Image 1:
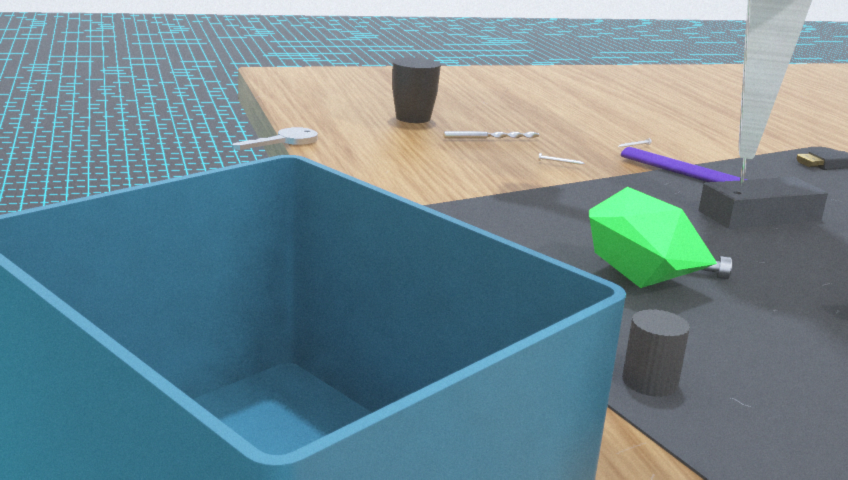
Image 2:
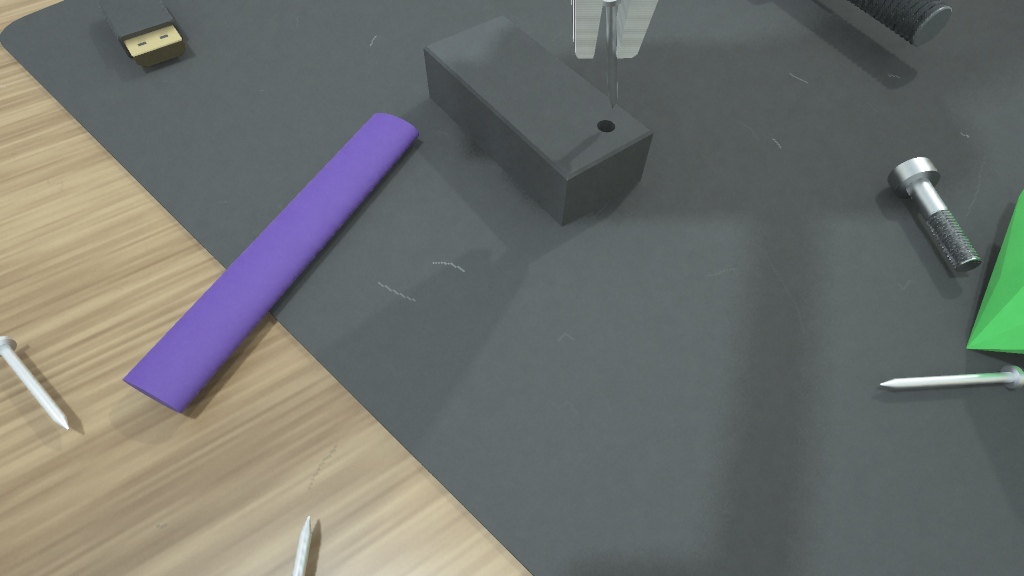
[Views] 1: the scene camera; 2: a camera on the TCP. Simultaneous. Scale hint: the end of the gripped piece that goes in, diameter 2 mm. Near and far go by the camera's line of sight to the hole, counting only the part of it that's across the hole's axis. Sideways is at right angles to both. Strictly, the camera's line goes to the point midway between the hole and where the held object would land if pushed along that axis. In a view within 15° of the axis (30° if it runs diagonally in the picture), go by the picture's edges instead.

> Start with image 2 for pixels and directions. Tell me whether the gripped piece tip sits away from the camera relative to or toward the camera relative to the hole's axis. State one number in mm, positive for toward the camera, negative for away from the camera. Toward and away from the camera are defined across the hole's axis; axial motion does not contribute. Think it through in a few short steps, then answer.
Image 2: lower end at (612, 107), hole at (606, 126)
Image 1: lower end at (741, 185), hole at (737, 192)
Let g be the gap along the axis, d the offset away from image 2's camera, and s the offset to the right in image 2
s ≈ 0.8 mm
In image 2 it looks 4.0 mm out along the axis: 0.77 g + 0.64 d = 4.0
In image 1 it looks 1.1 mm across the axis (right is positive): 0.99 d - 0.14 s = 1.1
Solving: g = 4.2 mm, d = 1.2 mm
Answer: -1.2
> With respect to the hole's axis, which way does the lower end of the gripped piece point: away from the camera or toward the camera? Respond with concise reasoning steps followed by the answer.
If it were straight, the gripped piece would be seen about 52° from end-on
It's seen about 48° from end-on
Its back end leans 52 - 48 = 4° toward the camera, so its lower end points away from the camera
Answer: Away
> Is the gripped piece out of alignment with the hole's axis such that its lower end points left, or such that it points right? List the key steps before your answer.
Lower end at (612, 107)
20 mm back along its center line: (611, 27)
If it were straight, that would be at (628, 23)
The difference has a component of 16.2 px left
At about 5.2 px/mm, that's 16.2 / 5.2 = 3.1 mm
Its back end leans asin(3.1 / 20) = 9° that way, so its lower end points right
Answer: Right
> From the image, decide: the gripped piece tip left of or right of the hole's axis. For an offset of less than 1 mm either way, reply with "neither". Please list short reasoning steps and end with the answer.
Lower end at (612, 107), hole at (606, 126)
Gap along the axis ≈ 4.2 mm
Pushed straight in, it lands at (610, 123)
Its miss has a component of 3.3 px right
Scale that way ≈ 4.42 px/mm
Offset = 3.3 / 4.42 = 0.7 mm
Answer: neither
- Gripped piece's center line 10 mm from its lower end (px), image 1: (744, 165)
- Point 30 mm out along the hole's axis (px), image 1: (749, 135)
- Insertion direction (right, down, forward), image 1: [-0.06, 0.92, 0.39]
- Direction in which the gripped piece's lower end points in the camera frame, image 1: [-0.06, 0.97, 0.21]
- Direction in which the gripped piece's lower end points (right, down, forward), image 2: [0.16, 0.51, 0.85]
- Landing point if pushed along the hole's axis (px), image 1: (739, 193)
